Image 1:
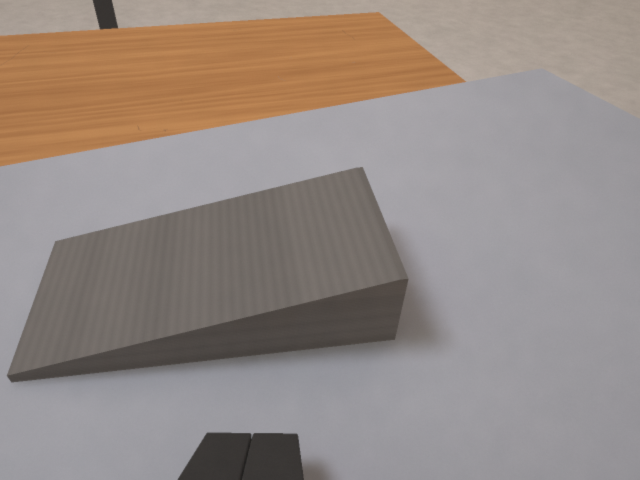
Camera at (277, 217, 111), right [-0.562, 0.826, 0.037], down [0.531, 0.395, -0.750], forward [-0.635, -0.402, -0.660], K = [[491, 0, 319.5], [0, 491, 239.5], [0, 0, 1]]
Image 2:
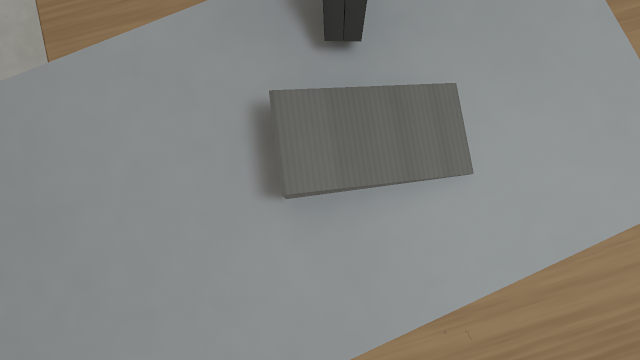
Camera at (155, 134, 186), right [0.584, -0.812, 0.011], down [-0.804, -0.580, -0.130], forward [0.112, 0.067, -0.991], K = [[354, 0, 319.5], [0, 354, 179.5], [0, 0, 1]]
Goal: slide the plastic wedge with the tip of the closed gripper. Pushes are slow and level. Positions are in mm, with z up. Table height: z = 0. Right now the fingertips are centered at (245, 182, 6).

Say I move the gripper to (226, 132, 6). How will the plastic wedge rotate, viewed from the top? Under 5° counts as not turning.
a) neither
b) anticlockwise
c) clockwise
c

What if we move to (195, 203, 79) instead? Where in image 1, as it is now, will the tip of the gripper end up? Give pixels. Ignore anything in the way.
(528, 83)
